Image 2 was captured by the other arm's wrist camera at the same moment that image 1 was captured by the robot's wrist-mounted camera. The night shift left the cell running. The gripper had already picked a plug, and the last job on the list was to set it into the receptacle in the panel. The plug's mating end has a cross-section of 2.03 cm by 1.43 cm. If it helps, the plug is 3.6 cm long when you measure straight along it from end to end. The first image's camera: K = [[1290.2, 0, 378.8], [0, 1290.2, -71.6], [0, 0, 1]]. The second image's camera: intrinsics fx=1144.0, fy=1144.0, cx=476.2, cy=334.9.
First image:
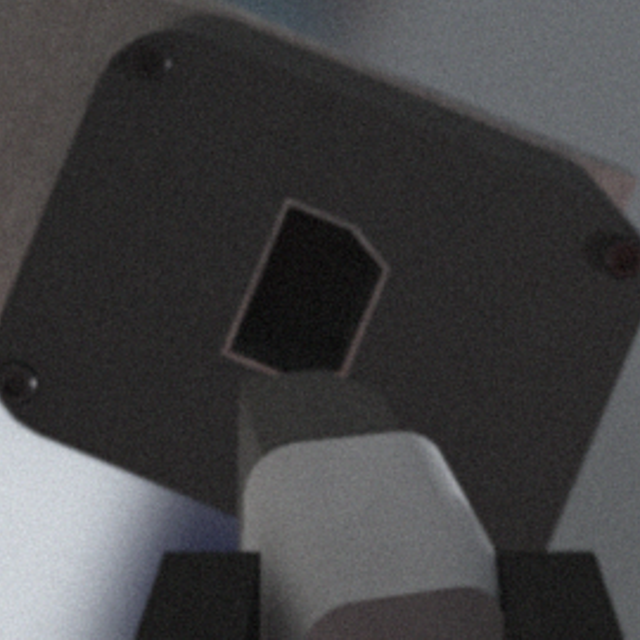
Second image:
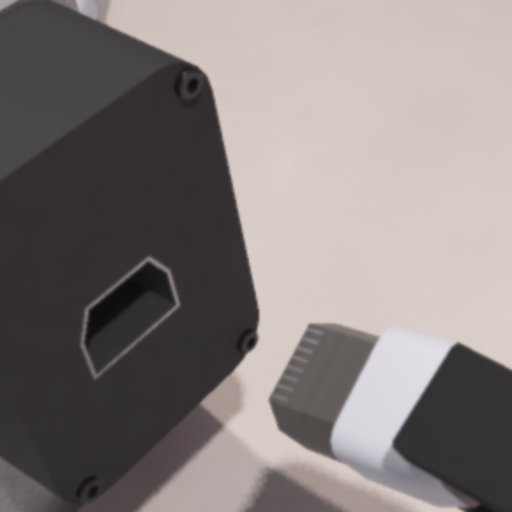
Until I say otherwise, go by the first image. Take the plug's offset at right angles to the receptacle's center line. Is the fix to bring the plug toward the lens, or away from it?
Toward the lens, 5.0 mm.

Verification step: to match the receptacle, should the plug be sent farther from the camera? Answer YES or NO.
NO

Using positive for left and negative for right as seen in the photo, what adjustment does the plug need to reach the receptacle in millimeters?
+2.8 mm

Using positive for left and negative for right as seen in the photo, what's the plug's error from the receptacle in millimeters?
-2.8 mm

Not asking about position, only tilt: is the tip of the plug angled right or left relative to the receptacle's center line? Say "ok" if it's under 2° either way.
Left

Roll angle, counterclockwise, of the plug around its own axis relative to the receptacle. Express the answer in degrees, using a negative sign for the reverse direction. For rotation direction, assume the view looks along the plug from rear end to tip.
23

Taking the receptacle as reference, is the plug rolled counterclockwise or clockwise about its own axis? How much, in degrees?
Counterclockwise, 23°

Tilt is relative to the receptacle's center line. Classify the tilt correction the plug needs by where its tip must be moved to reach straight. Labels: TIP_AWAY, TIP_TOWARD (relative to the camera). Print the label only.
TIP_AWAY

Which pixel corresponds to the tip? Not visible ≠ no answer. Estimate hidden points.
(309, 467)

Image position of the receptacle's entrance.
(310, 299)

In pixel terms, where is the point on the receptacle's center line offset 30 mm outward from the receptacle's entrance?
(295, 379)

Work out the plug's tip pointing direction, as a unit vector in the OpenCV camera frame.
[-0.24, -0.11, 0.96]

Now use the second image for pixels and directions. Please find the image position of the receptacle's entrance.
(128, 312)

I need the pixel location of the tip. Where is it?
(310, 379)

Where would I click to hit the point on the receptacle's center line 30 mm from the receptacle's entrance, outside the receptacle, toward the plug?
(254, 385)

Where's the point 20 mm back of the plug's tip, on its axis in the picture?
(403, 410)

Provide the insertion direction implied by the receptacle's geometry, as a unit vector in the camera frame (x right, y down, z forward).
[-0.83, -0.42, 0.37]

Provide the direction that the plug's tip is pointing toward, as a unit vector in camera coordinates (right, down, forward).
[-0.81, -0.23, 0.55]

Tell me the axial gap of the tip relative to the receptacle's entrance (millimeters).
39.5 mm

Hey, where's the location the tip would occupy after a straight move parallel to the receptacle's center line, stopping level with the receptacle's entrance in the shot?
(140, 283)

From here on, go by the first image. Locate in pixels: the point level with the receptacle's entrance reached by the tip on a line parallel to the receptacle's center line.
(326, 340)
